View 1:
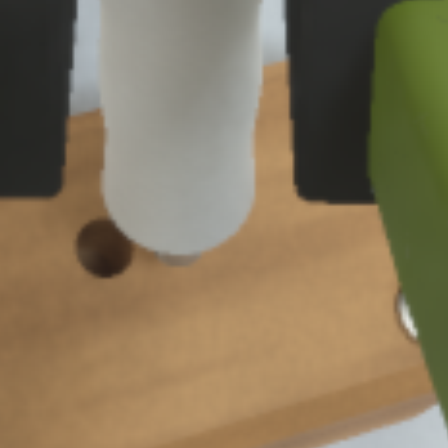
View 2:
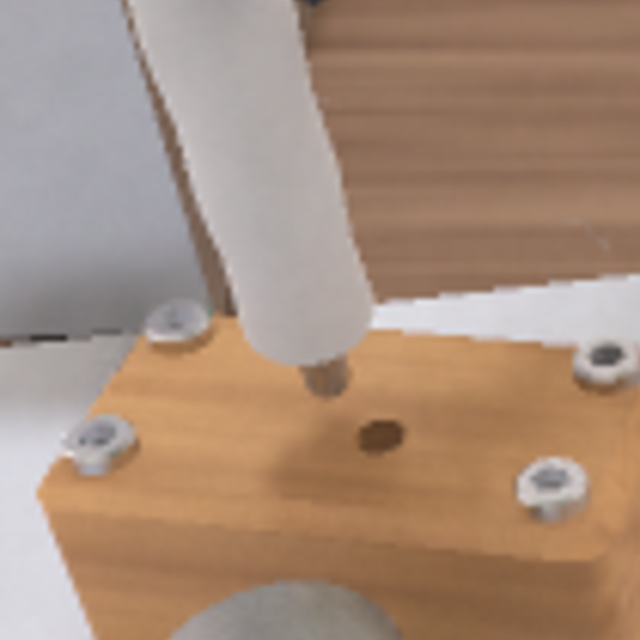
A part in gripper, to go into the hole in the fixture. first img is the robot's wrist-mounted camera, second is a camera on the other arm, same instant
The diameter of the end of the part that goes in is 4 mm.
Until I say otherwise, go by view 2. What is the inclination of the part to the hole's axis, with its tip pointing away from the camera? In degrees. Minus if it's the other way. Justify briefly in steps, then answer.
If it were straight, the part would be seen about 55° from end-on
It's seen about 38° from end-on
Its tail end leans 55 - 38 = 17° nearer to the camera, so its tip points further from the camera
Answer: 17

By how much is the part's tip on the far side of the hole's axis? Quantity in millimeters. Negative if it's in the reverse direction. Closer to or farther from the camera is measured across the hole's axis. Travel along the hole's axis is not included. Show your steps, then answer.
View 2: tip at [329, 380], hole at [379, 436]
View 1: tip at [178, 243], hole at [104, 247]
Let g be the gap along the axis, d the offset away from view 2's camera, and s the offset to the right in view 2
s ≈ -3.0 mm
In view 2 it looks 5.5 mm out along the axis: 0.8 g + 0.6 d + 0.01 s = 5.5
In view 1 it looks 4.3 mm across the axis (right is positive): 0.99 d - 0.17 s = 4.3
Solving: g = 4.0 mm, d = 3.8 mm
Answer: 3.8
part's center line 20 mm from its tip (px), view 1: [179, 108]
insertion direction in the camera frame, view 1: [-0.18, 0.45, 0.87]
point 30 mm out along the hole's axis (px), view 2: [303, 126]
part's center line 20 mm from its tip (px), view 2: [280, 224]
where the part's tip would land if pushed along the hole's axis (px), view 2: [338, 418]
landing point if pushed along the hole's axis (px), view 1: [167, 257]
